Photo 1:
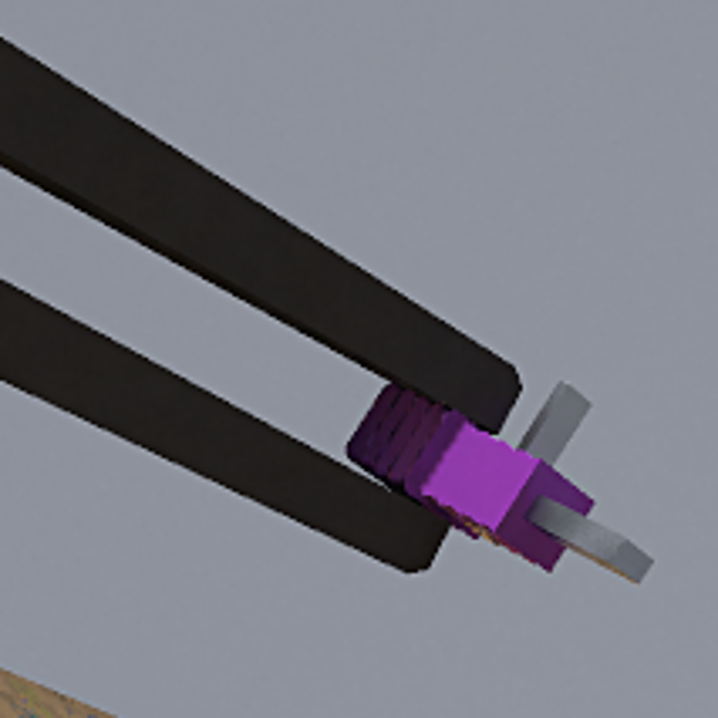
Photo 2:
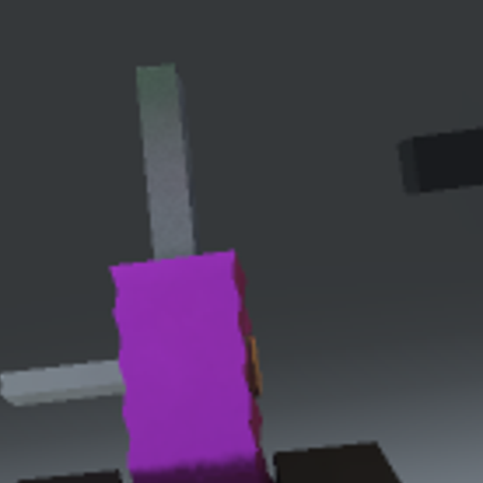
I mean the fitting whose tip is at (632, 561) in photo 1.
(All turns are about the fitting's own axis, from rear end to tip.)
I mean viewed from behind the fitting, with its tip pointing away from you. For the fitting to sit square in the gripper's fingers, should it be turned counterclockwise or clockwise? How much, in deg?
Clockwise, 6 degrees
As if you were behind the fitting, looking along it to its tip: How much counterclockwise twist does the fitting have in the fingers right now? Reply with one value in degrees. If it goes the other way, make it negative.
6
